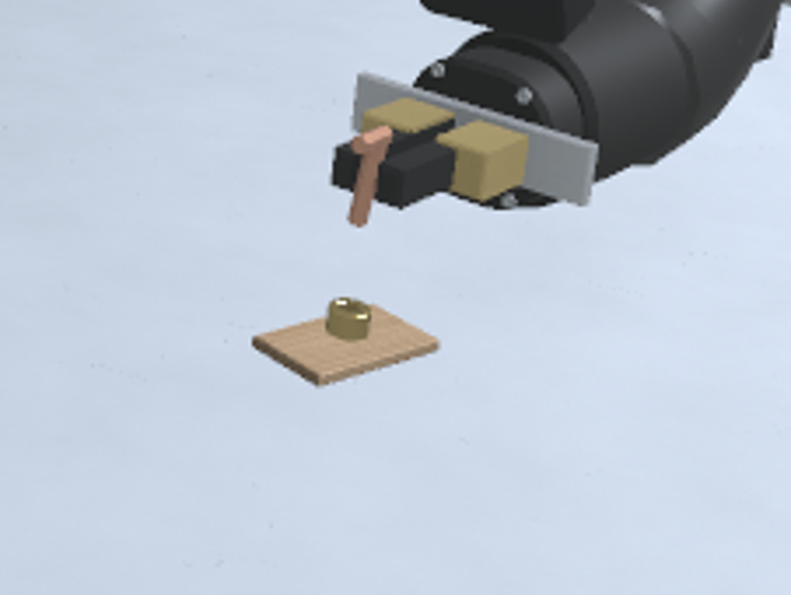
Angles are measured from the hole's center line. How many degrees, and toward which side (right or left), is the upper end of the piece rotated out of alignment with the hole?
7° to the right
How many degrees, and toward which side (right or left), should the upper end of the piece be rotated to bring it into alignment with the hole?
7° to the left
